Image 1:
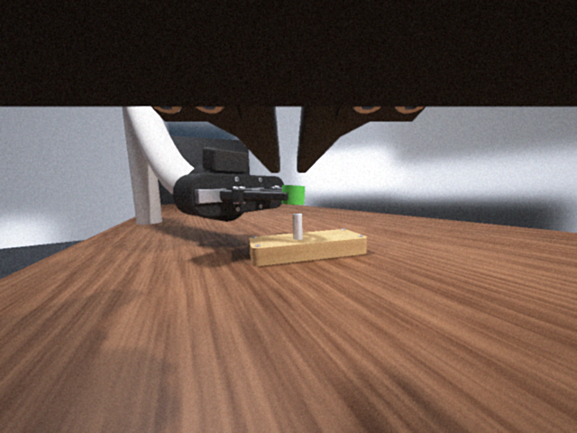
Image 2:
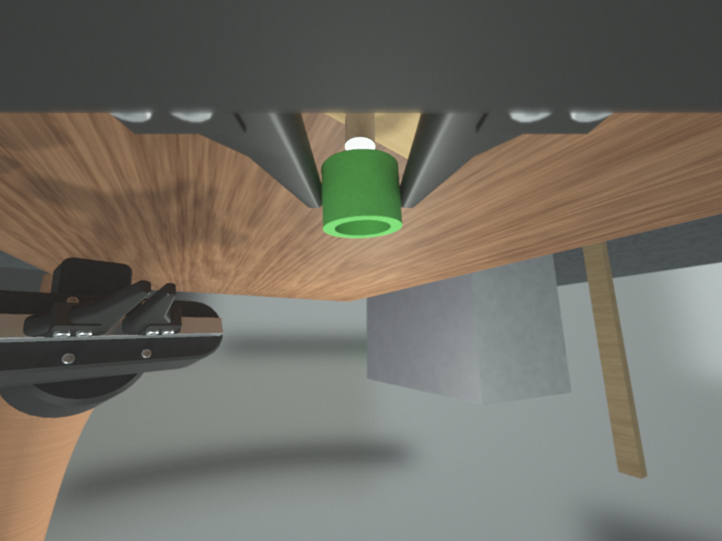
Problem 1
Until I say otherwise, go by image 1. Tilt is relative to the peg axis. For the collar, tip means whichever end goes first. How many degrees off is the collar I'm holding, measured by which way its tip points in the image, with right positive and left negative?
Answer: -5°
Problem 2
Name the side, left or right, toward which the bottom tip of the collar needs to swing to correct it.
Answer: right
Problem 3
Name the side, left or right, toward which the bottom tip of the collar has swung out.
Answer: left
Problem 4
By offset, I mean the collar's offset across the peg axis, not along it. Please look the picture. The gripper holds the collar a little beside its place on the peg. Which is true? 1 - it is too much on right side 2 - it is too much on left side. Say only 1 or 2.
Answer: 2
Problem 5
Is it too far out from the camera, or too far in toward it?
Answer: Too far out from the camera, 2 mm.
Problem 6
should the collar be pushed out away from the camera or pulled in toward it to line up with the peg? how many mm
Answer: pulled in toward the camera, 2 mm
